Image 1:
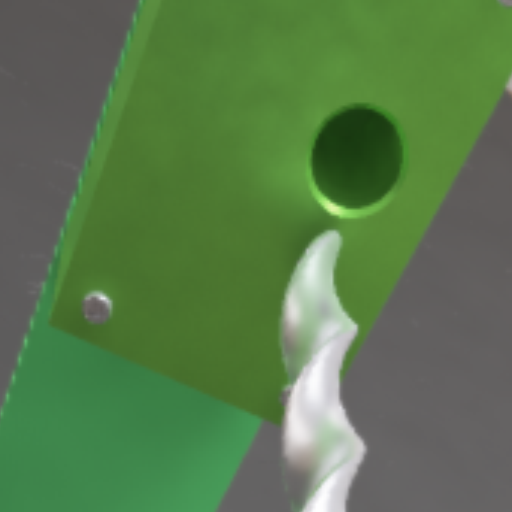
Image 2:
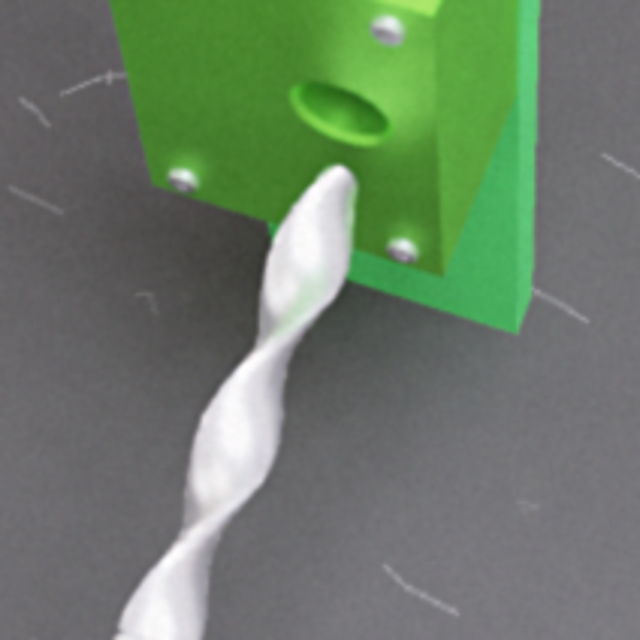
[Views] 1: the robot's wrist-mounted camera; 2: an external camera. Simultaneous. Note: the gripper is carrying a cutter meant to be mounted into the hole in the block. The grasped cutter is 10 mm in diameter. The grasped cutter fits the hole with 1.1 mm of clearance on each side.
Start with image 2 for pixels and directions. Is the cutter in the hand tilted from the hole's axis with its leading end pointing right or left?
Left
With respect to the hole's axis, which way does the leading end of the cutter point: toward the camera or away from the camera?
Toward
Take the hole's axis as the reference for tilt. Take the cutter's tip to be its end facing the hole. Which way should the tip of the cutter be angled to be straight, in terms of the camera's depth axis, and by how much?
Away from the camera, 5°
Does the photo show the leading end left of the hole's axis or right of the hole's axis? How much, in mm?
Right, 3.3 mm
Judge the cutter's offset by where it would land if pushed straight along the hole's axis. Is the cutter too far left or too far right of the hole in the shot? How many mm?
Right, 3.3 mm
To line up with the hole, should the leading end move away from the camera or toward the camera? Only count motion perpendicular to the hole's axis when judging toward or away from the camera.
Toward
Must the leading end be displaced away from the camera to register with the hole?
No
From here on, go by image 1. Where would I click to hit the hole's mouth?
(357, 162)
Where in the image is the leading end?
(316, 262)
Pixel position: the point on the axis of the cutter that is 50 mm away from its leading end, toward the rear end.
(324, 492)
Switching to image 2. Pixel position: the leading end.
(340, 182)
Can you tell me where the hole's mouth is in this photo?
(341, 113)
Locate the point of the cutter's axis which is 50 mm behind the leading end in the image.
(195, 547)
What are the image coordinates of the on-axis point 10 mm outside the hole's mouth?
(312, 180)
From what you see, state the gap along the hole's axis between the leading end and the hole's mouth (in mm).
3.0 mm
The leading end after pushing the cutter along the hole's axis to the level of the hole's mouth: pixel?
(349, 162)
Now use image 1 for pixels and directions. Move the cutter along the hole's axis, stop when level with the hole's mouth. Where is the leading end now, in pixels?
(315, 253)
